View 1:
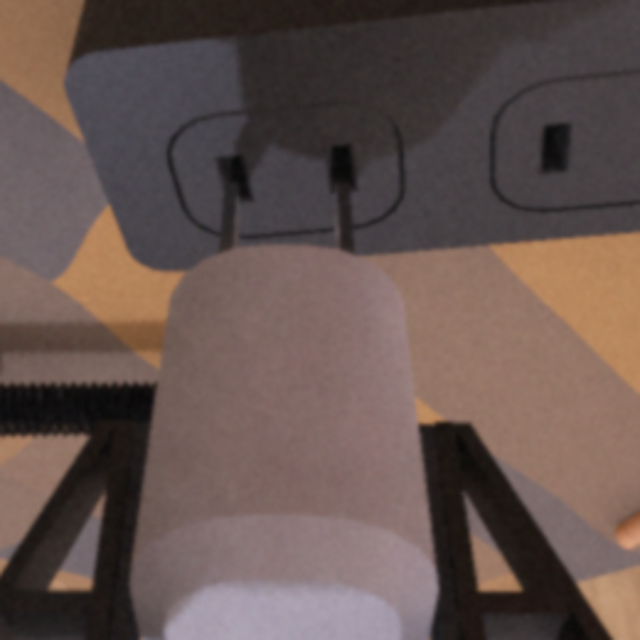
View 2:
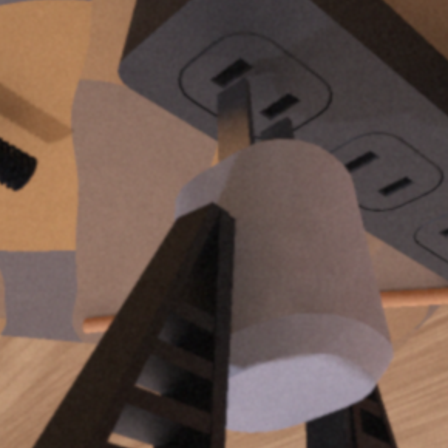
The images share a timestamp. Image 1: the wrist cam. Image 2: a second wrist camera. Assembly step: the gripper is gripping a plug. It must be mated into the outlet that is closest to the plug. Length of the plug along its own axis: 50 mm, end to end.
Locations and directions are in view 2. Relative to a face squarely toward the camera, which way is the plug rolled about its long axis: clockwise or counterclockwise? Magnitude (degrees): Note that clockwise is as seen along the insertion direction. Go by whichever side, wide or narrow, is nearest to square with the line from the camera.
Counterclockwise, 34°
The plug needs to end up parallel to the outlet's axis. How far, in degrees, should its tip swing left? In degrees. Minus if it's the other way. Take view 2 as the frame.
-5
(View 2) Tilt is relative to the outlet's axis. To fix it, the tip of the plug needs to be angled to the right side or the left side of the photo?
It needs to be angled to the right side.
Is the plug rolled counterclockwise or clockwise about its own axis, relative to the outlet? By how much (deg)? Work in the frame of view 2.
Clockwise, 8°
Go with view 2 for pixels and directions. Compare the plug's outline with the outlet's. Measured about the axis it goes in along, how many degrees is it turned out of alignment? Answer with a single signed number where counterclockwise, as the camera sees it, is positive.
-8 degrees
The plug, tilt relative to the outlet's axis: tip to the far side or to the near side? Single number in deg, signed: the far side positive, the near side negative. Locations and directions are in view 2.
+5
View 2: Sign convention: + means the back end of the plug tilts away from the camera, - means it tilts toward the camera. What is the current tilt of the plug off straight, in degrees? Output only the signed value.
-5
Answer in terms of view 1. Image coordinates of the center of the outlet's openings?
(287,174)
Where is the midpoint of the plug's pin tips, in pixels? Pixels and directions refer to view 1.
(287,201)
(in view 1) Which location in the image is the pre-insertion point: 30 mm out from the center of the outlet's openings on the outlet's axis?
(289,402)
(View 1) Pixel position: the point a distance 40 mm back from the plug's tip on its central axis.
(284,525)
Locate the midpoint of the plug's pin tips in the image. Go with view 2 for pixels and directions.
(255,106)
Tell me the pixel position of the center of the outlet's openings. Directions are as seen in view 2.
(256,90)
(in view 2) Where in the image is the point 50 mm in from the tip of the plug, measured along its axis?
(282,396)
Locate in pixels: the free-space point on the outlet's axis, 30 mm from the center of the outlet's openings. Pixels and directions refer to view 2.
(253,233)
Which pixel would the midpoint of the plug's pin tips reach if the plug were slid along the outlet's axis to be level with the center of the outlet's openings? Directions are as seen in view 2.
(255,90)
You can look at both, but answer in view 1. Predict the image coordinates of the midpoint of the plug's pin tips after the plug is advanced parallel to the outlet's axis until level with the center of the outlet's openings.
(287,175)
